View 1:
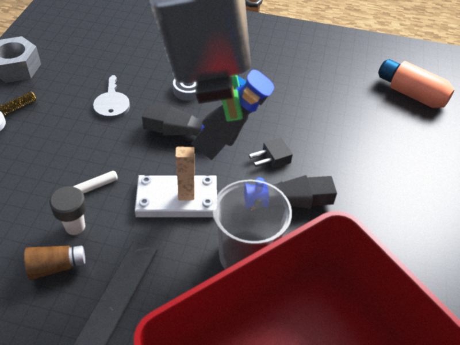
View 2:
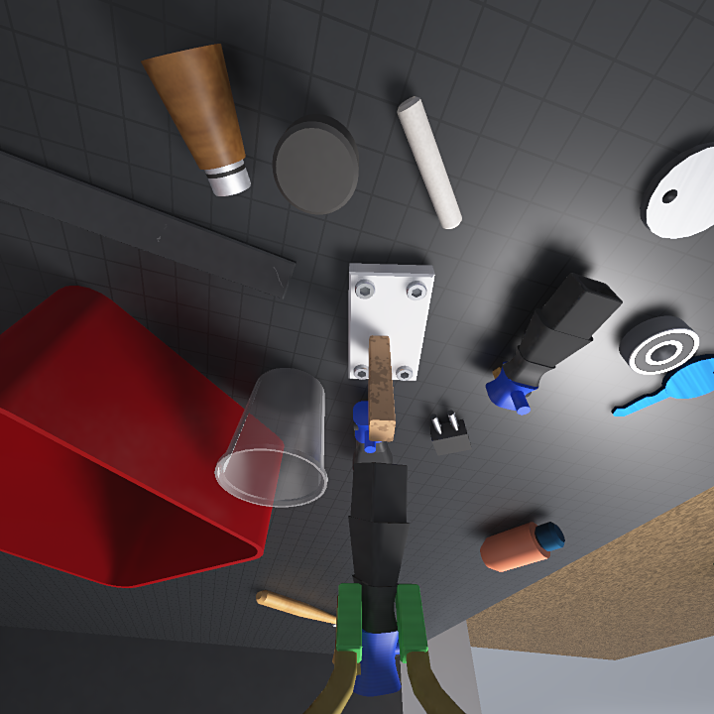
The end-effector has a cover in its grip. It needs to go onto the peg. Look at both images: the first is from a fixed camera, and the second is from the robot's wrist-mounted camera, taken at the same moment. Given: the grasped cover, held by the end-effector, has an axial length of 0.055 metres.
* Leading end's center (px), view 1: (205,146)
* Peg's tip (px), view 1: (185,151)
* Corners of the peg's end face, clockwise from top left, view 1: (176,147), (194,147), (194,156), (175,156)
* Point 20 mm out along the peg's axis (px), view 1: (184,126)
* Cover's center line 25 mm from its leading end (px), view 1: (228,119)
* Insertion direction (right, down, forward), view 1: [-0.04, 0.65, 0.76]
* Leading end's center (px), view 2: (379,464)
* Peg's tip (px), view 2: (381,431)
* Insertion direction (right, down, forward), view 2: [0.02, -0.67, 0.74]
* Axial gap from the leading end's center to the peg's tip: 4.3 mm
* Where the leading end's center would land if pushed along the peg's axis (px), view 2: (379,452)
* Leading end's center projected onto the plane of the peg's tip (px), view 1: (205,152)

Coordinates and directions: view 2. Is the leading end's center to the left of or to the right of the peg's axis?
Left

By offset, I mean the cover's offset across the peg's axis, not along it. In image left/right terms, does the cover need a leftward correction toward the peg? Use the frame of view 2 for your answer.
No

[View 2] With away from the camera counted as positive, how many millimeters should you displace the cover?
-11.2 mm

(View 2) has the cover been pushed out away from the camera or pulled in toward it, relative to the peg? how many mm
pushed out away from the camera, 11.2 mm

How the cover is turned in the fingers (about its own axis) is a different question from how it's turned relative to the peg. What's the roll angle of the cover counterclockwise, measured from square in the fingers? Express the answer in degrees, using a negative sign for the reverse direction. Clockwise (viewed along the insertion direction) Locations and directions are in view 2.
-24

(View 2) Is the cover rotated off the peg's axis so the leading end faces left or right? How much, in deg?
Right, 4°

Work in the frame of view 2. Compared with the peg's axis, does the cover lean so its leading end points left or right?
Right

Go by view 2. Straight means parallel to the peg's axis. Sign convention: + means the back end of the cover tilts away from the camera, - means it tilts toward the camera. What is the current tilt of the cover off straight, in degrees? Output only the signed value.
+29

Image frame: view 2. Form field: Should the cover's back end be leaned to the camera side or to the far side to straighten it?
The back end should be leaned 29° to the camera side.

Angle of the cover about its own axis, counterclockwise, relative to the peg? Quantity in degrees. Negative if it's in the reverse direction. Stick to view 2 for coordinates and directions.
-25

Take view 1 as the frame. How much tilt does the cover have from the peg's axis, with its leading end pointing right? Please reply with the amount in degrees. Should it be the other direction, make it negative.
-29

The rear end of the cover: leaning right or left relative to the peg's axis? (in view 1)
Right
